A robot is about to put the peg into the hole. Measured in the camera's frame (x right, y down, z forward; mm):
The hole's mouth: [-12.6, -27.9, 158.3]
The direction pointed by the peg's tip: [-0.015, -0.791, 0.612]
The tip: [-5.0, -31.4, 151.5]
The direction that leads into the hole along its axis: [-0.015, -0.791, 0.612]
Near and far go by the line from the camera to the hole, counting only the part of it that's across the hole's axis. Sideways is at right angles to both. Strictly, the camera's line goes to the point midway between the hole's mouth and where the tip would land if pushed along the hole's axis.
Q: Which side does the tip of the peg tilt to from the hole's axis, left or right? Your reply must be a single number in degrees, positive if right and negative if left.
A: 0
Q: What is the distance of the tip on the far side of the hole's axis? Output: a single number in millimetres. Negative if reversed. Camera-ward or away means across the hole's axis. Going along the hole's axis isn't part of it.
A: -8
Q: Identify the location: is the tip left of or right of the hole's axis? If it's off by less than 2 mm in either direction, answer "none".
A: Right
